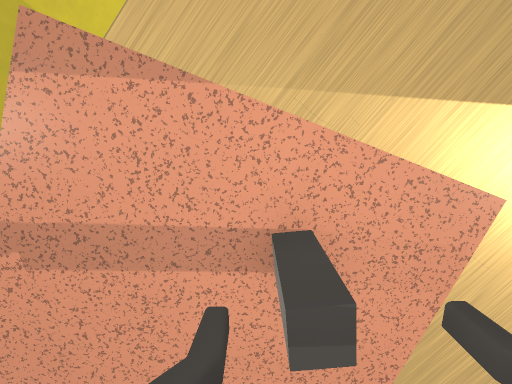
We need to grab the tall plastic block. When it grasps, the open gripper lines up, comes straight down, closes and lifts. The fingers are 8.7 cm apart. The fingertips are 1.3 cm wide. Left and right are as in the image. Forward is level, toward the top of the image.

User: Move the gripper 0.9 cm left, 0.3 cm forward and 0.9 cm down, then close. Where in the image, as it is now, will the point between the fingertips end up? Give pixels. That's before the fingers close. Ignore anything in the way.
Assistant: [310, 297]

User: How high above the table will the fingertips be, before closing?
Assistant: 5.4 cm

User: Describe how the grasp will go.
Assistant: It's held firmly, and lifts cleanly.

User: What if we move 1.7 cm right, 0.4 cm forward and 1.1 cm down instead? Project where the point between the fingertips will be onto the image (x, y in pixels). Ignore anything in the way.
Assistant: [366, 292]

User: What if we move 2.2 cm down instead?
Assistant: [321, 285]

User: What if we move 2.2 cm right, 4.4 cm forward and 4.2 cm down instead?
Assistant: [358, 189]

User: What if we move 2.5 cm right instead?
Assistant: [398, 317]

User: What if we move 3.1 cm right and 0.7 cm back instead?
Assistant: [409, 331]

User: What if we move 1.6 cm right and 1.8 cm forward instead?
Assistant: [381, 278]

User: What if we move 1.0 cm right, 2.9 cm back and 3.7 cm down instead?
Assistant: [329, 316]

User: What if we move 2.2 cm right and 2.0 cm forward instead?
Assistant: [396, 272]
